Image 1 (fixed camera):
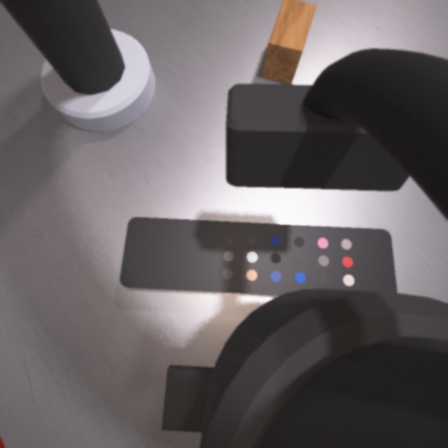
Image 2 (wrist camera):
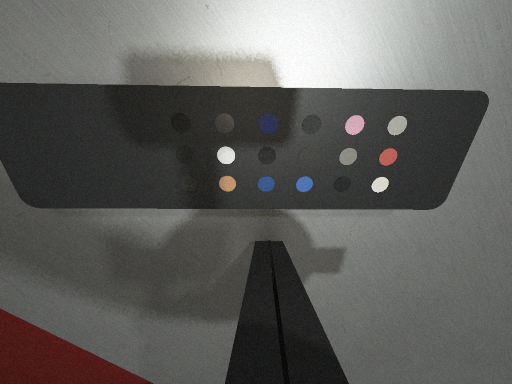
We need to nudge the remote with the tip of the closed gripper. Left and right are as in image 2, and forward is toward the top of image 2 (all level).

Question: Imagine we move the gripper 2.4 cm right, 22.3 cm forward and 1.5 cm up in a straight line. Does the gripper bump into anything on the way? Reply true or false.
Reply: true
